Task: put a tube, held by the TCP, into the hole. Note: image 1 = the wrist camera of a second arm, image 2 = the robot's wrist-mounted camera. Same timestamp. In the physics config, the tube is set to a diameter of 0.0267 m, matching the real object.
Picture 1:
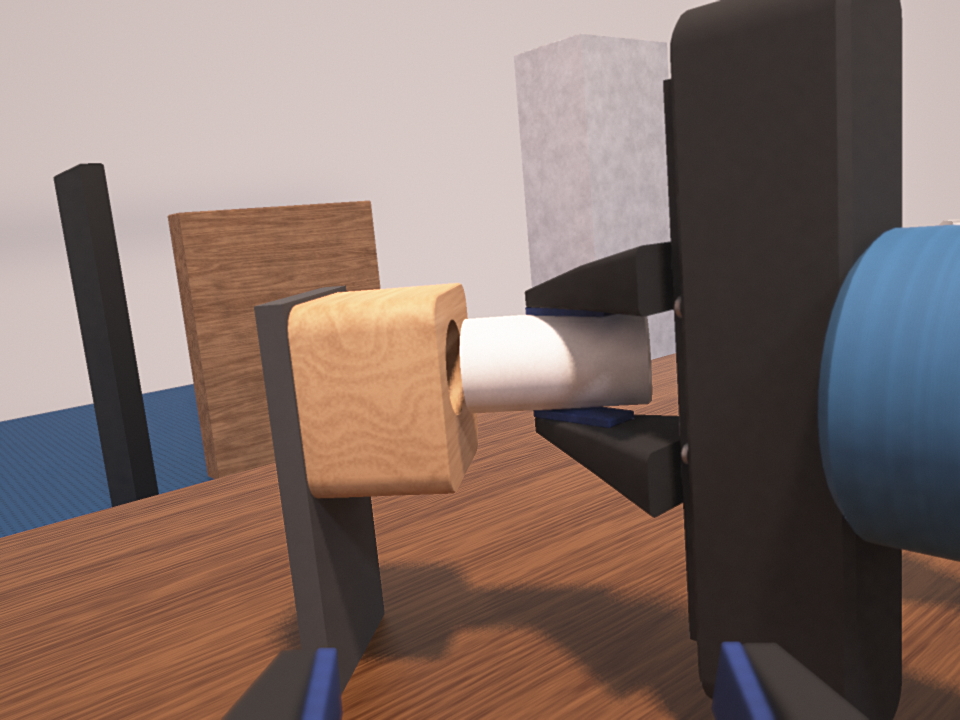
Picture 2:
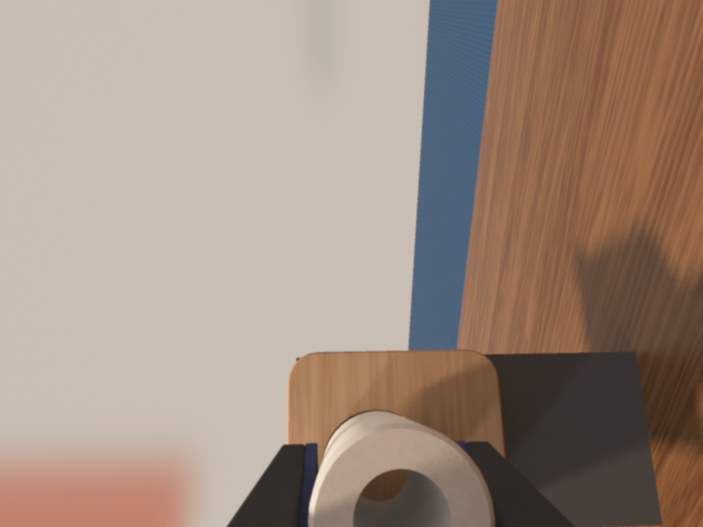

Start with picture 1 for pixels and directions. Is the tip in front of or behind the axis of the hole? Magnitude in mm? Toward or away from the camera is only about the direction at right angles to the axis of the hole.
0.0 mm
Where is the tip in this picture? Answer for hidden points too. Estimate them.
x=469, y=366
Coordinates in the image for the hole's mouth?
x=455, y=367
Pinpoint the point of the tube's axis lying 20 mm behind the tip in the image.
x=539, y=362
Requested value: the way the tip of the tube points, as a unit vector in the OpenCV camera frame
[-0.98, 0.06, 0.17]
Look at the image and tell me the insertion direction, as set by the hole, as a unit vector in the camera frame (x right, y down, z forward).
[-0.98, 0.06, 0.17]
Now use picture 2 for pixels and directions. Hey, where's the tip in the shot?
x=378, y=469
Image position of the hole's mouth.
x=377, y=467
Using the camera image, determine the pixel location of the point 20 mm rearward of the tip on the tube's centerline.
x=385, y=484
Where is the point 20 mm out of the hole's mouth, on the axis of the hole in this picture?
x=383, y=480
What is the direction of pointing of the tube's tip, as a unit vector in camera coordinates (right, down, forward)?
[-0.01, 0.25, 0.97]
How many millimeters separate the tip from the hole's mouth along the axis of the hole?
3.9 mm
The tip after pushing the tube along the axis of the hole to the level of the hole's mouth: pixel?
x=377, y=467
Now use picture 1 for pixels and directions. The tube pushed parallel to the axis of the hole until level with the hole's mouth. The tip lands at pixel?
x=455, y=367
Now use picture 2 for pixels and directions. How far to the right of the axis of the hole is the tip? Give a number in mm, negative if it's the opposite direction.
0.0
